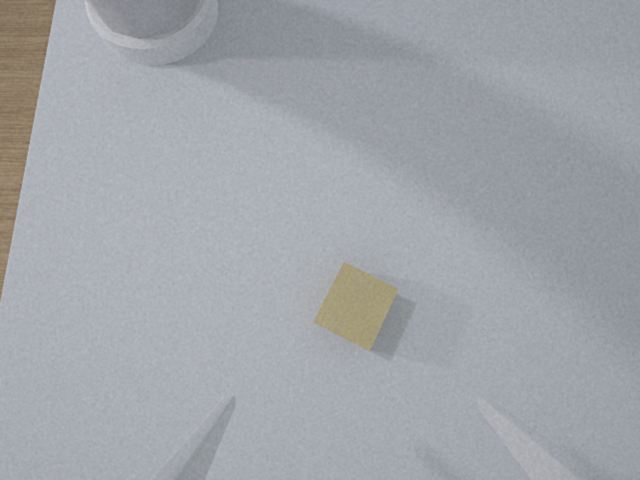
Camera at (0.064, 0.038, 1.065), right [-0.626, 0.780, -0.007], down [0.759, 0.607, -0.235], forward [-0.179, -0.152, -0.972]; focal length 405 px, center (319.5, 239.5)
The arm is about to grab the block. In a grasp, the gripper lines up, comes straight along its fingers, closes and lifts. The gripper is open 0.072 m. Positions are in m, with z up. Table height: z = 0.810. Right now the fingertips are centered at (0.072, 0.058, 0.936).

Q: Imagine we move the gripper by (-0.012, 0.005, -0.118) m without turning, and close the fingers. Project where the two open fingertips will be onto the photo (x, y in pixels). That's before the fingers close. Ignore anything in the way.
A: (298, 359) and (422, 360)

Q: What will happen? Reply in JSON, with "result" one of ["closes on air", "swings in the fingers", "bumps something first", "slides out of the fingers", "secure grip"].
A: {"result": "closes on air"}

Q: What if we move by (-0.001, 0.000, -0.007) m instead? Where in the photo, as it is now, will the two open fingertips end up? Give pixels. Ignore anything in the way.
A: (240, 396) and (469, 396)

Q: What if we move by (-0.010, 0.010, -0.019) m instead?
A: (287, 388) and (497, 389)

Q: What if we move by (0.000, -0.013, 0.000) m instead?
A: (204, 373) and (442, 374)

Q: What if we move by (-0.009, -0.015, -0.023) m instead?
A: (234, 341) and (433, 342)

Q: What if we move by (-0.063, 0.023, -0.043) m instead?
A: (398, 297) and (571, 298)

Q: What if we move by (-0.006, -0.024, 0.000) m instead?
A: (191, 333) and (424, 333)
